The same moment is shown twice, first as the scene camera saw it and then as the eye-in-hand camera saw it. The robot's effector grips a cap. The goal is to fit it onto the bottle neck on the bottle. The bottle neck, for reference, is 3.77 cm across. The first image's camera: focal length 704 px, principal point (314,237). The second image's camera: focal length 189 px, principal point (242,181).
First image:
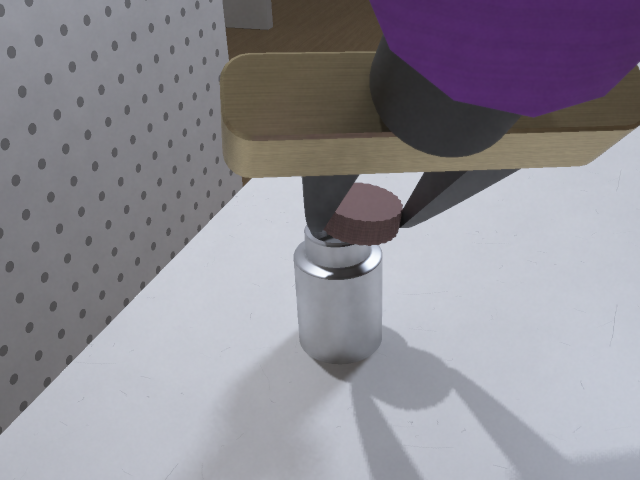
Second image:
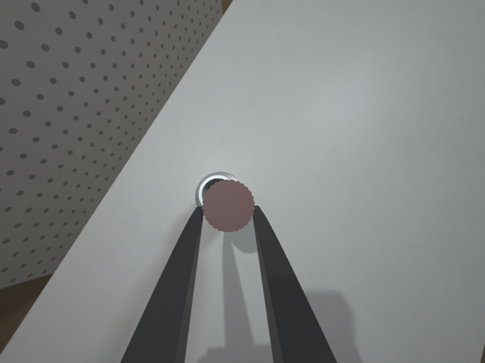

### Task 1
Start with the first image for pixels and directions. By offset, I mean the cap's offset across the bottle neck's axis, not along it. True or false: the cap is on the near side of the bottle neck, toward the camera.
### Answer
True

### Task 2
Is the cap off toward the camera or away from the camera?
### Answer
toward the camera

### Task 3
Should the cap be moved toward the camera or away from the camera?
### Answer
away from the camera

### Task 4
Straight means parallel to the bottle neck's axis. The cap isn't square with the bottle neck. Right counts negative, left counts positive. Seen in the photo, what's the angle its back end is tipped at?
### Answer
-8.6°

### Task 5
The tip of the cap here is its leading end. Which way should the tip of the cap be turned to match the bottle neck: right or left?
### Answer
Right

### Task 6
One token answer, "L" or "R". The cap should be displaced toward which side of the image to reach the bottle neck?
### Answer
L
